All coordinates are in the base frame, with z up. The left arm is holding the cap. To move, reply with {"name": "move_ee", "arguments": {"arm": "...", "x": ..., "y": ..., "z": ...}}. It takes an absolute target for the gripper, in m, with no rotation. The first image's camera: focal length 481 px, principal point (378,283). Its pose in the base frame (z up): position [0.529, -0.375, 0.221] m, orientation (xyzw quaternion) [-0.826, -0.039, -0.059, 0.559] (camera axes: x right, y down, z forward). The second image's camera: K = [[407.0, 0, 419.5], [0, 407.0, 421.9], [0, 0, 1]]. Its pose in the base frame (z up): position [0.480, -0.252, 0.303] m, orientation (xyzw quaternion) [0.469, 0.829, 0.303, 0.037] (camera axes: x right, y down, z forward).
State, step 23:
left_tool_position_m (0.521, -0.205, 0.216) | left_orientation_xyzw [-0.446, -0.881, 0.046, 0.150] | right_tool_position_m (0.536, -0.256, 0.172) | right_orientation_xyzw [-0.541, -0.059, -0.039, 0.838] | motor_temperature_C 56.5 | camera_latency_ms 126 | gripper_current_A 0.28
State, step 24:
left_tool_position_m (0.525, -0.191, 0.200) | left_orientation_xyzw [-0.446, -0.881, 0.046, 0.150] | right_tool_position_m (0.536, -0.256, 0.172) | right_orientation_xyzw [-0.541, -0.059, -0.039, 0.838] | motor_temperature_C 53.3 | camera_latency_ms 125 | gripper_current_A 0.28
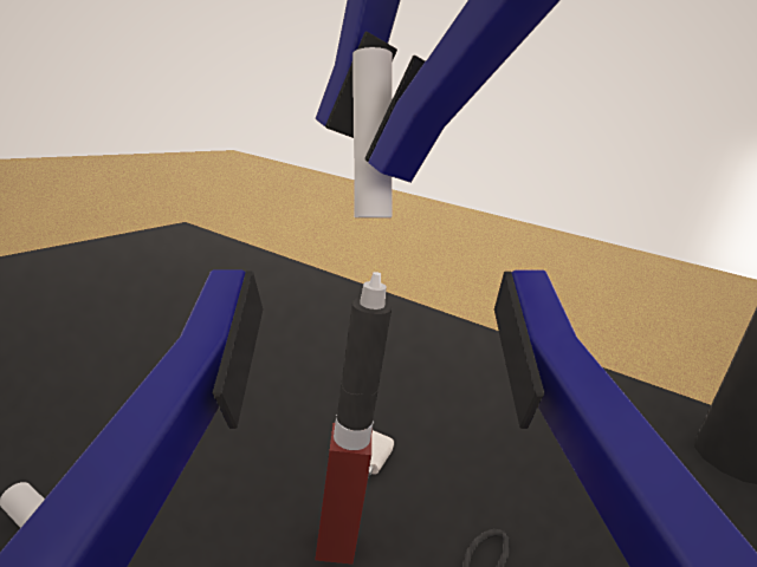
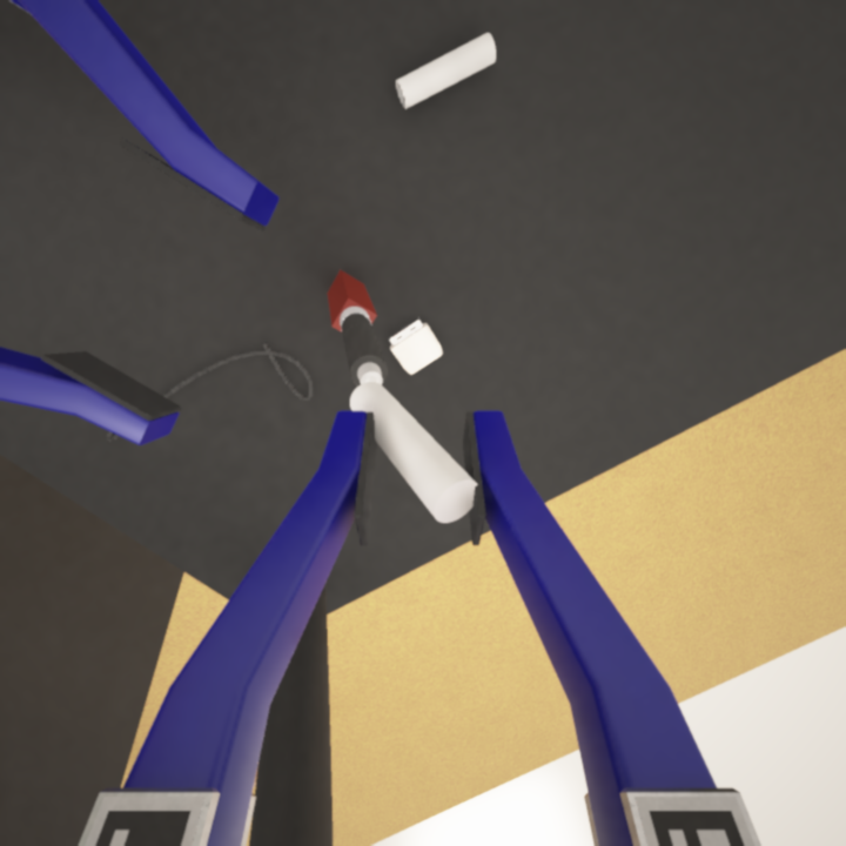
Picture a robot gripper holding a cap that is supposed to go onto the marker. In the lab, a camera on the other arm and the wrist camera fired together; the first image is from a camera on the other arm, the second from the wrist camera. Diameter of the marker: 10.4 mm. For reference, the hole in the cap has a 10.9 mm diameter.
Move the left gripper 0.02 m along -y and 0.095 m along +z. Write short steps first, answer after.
Now at (0.525, -0.191, 0.200)
Move by (0.000, -0.020, 0.095)
x: 0.525 + 0.000 = 0.525
y: -0.191 - 0.020 = -0.211
z: 0.200 + 0.095 = 0.295
Answer: {"name": "move_ee", "arguments": {"arm": "left", "x": 0.525, "y": -0.211, "z": 0.295}}
